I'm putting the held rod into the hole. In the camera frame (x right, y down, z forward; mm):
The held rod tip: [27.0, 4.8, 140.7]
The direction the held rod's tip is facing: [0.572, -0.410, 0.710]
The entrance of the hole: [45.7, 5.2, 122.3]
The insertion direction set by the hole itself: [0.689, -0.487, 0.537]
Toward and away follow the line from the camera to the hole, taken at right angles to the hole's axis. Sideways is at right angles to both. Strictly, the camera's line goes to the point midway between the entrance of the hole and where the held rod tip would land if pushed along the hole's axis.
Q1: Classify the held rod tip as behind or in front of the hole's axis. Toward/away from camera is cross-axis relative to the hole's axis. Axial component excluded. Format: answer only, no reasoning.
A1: Behind

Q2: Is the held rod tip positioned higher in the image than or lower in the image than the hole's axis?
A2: Higher

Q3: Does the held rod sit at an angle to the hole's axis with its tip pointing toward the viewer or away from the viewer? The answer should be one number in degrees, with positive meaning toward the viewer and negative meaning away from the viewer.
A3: -12
